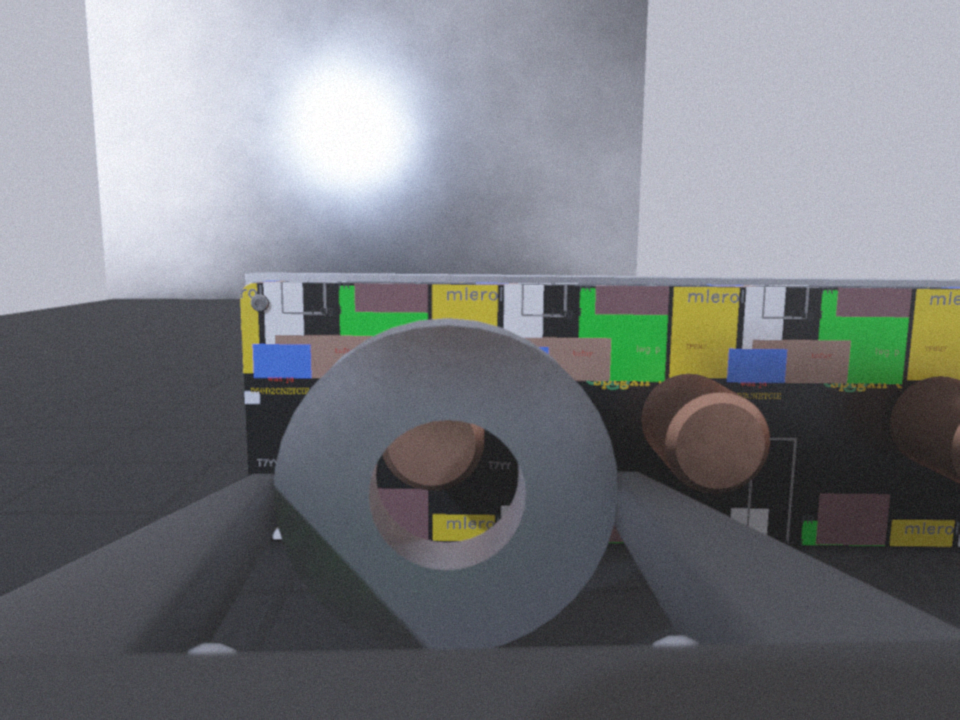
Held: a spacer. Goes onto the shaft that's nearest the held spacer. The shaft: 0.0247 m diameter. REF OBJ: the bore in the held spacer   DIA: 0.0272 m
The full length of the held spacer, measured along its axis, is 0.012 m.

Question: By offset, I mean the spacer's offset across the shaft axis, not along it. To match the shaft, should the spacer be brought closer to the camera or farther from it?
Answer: Farther

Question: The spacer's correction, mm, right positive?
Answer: -5 mm

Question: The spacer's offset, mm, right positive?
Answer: 5 mm

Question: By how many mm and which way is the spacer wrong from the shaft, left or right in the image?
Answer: 5 mm right

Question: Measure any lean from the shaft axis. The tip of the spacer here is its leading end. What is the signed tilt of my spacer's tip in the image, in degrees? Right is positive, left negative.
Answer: -3°
